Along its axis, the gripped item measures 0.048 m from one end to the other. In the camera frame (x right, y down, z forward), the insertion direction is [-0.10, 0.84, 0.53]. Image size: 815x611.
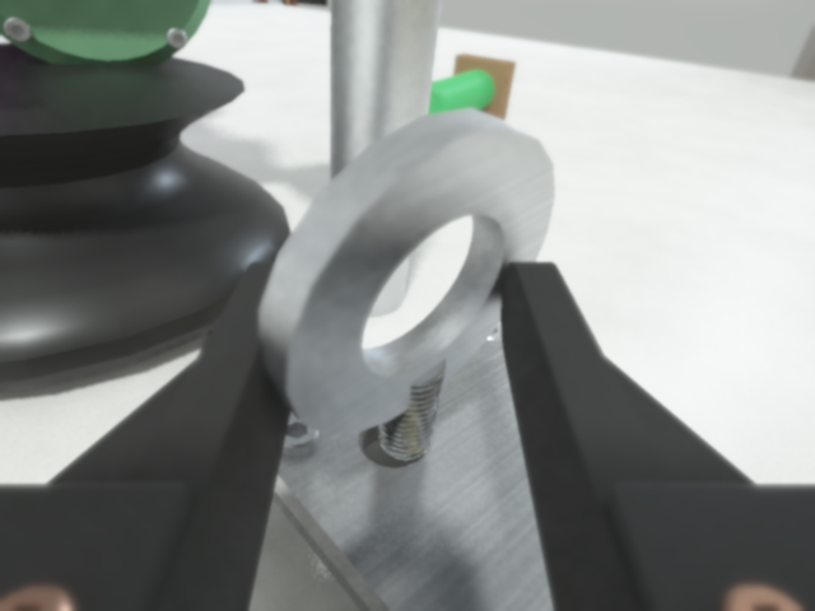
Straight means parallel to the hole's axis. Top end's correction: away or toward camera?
away
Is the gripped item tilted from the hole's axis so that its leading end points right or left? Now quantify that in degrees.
Right, 1°
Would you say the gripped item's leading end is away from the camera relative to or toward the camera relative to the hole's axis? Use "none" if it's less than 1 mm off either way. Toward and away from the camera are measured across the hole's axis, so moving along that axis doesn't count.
Toward
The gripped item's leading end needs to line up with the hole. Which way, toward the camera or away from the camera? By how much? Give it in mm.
Away, 1 mm
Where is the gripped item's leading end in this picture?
(404, 436)
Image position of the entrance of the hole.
(393, 440)
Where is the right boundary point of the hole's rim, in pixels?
(423, 444)
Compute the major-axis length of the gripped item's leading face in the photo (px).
53 px
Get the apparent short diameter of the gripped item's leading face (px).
47 px
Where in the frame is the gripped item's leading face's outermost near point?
(402, 460)
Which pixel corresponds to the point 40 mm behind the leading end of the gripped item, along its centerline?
(432, 207)
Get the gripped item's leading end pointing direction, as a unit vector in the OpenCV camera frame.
[-0.07, 0.69, 0.72]
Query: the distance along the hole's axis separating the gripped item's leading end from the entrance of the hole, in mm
2 mm
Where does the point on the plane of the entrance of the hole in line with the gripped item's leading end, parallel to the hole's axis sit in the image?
(403, 448)
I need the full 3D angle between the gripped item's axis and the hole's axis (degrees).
14°
